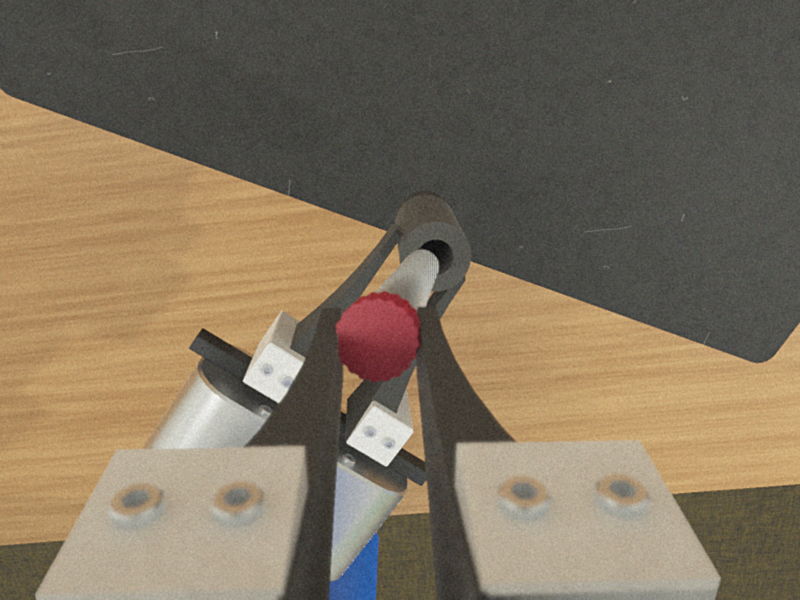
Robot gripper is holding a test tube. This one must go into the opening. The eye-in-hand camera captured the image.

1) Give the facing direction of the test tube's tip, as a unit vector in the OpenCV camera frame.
[0.10, -0.17, 0.98]
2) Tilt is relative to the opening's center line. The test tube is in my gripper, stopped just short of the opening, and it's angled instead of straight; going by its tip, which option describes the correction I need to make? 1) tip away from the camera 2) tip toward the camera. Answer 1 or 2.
2
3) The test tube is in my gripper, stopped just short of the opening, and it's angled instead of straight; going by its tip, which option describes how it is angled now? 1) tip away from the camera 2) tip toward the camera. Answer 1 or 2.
1
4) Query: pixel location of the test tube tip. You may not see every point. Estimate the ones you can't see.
(421, 266)
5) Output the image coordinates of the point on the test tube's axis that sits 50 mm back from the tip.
(407, 289)
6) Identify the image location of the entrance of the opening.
(435, 257)
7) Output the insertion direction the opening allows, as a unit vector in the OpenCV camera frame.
[-0.03, -0.34, 0.94]
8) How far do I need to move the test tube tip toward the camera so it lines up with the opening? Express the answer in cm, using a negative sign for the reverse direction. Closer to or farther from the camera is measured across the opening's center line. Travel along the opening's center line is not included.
-0.2
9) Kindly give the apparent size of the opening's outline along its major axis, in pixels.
37 px
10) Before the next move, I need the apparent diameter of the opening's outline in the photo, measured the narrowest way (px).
35 px
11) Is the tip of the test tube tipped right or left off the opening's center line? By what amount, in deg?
right, 5°
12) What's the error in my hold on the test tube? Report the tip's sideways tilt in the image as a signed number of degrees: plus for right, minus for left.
5°
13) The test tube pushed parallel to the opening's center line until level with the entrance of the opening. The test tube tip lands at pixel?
(419, 256)
